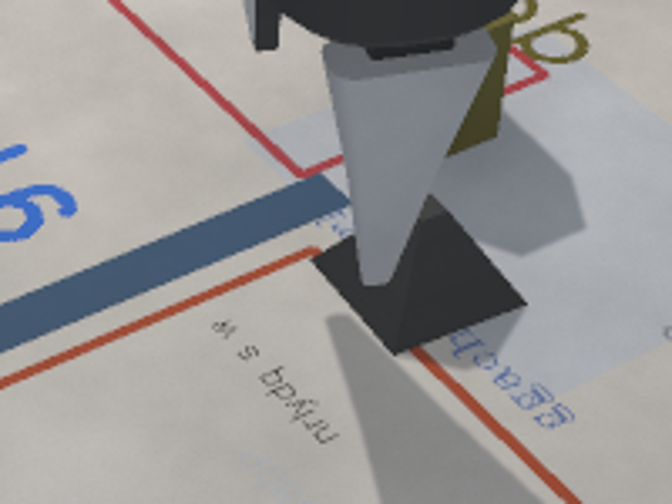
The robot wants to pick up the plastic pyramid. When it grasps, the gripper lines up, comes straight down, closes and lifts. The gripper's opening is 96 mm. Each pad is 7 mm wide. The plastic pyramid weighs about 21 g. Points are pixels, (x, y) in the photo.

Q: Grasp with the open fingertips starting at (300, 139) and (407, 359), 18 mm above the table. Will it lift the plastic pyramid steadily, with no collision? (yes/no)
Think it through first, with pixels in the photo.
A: Way in: clear.
Between the pads: nothing. They close 5 mm to the side of it.
Answer: no
